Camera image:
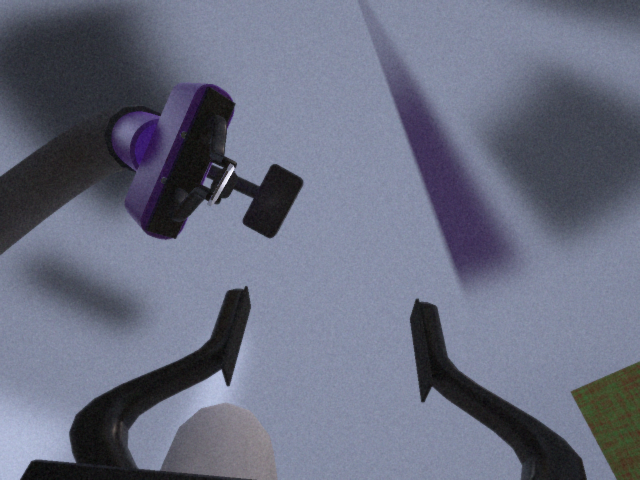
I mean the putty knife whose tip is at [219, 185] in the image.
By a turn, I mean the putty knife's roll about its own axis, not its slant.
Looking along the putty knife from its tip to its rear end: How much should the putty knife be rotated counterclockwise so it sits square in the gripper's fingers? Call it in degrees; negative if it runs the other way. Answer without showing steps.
5

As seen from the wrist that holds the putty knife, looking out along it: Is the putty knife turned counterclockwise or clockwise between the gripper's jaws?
Counterclockwise

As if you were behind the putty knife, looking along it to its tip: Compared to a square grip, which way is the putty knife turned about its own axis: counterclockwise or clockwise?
Counterclockwise

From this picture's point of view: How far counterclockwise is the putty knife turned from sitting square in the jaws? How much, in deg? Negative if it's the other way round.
-5

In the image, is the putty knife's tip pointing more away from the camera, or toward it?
Toward
